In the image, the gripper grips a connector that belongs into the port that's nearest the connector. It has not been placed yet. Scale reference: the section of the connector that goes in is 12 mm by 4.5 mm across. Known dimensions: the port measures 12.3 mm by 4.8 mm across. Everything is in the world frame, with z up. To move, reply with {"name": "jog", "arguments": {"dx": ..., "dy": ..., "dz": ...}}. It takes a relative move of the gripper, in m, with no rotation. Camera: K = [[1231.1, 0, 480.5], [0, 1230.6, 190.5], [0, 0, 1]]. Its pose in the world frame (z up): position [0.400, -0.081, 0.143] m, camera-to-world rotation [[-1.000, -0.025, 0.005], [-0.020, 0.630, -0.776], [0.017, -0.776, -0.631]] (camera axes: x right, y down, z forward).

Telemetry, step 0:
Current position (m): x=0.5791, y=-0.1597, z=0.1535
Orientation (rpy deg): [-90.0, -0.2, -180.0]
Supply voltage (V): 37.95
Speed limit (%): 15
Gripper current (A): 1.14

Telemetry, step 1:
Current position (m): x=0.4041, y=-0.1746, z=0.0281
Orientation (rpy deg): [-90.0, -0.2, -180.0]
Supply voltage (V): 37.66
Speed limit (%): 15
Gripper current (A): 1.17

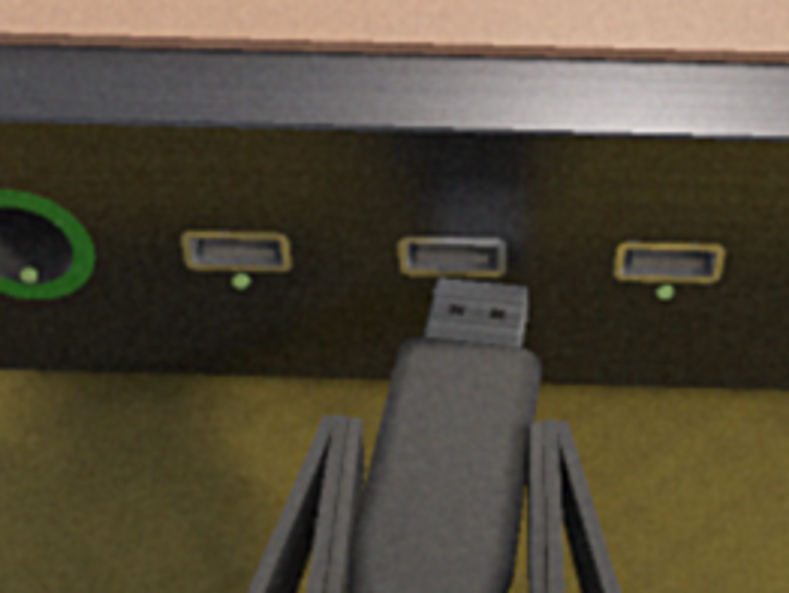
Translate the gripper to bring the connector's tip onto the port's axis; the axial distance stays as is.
{"name": "jog", "arguments": {"dx": 0.0042, "dy": 0.0000, "dz": 0.0033}}
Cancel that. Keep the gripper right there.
{"name": "jog", "arguments": {"dx": 0.0000, "dy": 0.0000, "dz": 0.0000}}
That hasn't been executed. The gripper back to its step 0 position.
{"name": "jog", "arguments": {"dx": 0.1750, "dy": 0.0149, "dz": 0.1254}}
